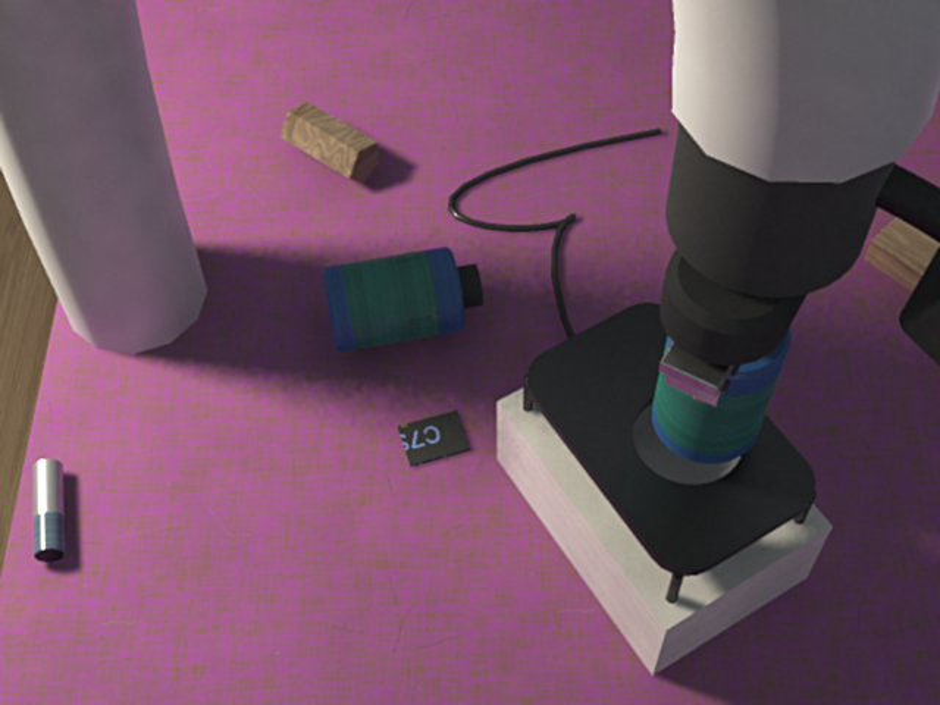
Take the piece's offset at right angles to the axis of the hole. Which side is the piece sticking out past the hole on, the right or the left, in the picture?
right
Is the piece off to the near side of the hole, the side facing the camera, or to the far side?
far
